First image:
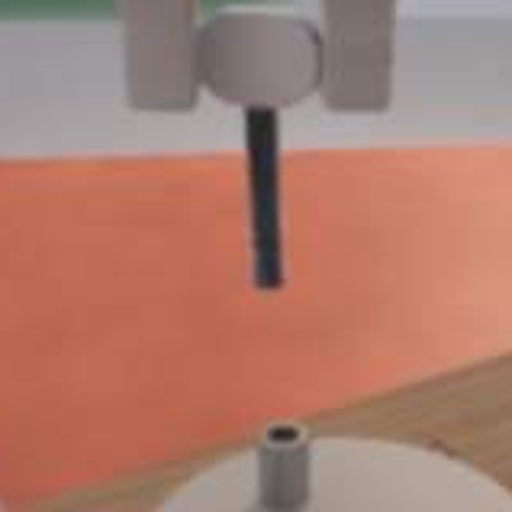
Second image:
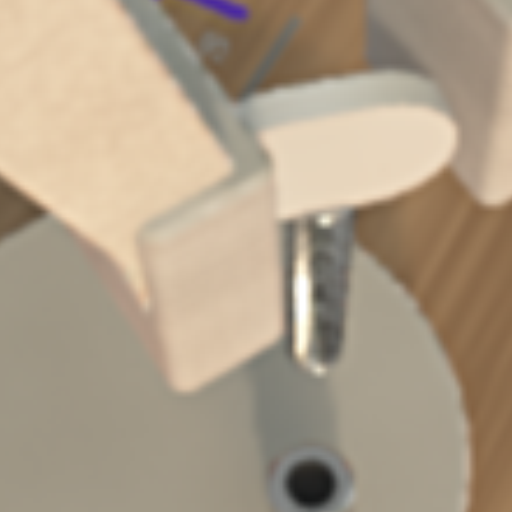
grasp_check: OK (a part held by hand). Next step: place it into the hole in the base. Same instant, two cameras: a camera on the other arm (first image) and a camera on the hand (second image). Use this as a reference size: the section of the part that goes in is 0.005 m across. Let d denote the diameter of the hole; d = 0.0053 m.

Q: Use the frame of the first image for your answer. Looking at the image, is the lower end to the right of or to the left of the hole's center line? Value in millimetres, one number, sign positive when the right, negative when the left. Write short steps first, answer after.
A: Lower end at (269, 284), hole at (283, 434)
Gap along the axis ≈ 27.7 mm
Pushed straight in, it lands at (271, 442)
Its miss has a component of 12.7 px to the left
Scale that way ≈ 6.16 px/mm
Offset = 12.7 / 6.16 = 2.1 mm
=> -2.1

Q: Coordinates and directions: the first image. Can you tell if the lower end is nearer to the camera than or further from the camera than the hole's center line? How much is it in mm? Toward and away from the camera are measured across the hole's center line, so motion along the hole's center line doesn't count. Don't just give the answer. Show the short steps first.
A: The first image: lower end at (269, 284), hole at (283, 434)
The second image: lower end at (314, 346), hole at (310, 483)
Let g be the gap along the axis, d the offset away from the first image's camera, and s the offset to the right in the first image
s ≈ -2.1 mm
In the first image it looks 22.0 mm out along the axis: 0.84 g + 0.54 d = 22.0
In the second image it looks 11.6 mm out along the axis: 0.32 g - 0.82 d - 0.48 s = 11.6
Solving: g = 27.6 mm, d = -2.2 mm
=> Nearer, 2.2 mm

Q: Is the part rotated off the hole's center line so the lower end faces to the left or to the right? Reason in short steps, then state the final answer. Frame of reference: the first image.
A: Lower end at (269, 284)
30 mm back along its center line: (259, 78)
If it were straight, that would be at (266, 78)
The difference has a component of 7.4 px to the left
At about 7.5 px/mm, that's 7.4 / 7.5 = 1.0 mm
Its rear end leans asin(1.0 / 30) = 2° that way, so its lower end points to the right
=> Right
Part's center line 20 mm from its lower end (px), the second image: (319, 235)
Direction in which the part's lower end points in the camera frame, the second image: [-0.03, 0.52, 0.85]
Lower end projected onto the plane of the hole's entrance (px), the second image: (316, 454)

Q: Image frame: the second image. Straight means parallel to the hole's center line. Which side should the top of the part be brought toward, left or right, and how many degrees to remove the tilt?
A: Left, 2°

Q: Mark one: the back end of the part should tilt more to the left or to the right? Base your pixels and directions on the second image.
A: left
